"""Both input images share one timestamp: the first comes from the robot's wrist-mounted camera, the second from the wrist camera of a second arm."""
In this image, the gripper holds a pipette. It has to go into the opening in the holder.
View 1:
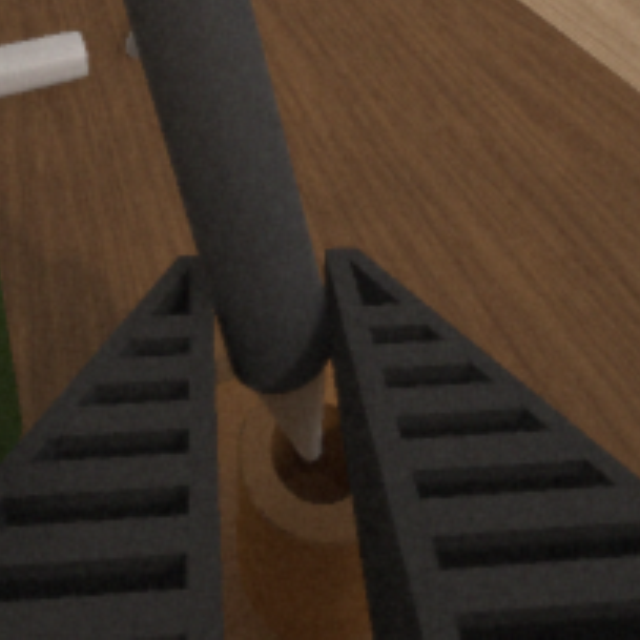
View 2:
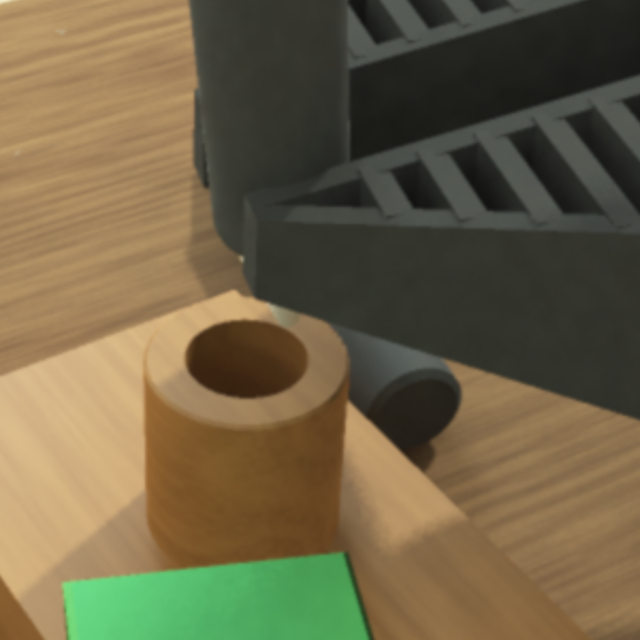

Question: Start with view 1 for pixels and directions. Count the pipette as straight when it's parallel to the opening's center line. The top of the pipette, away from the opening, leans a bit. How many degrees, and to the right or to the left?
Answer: 15° to the left
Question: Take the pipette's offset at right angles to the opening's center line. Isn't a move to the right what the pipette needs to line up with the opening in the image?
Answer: Yes
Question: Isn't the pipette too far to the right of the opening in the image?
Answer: No
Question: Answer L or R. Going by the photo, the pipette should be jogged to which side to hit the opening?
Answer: R
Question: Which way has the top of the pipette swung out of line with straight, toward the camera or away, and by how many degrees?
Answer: Away from the camera, 5°
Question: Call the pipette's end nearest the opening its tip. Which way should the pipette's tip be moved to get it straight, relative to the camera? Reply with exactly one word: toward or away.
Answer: away
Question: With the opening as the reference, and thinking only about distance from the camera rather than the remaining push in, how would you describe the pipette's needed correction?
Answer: Further from the camera
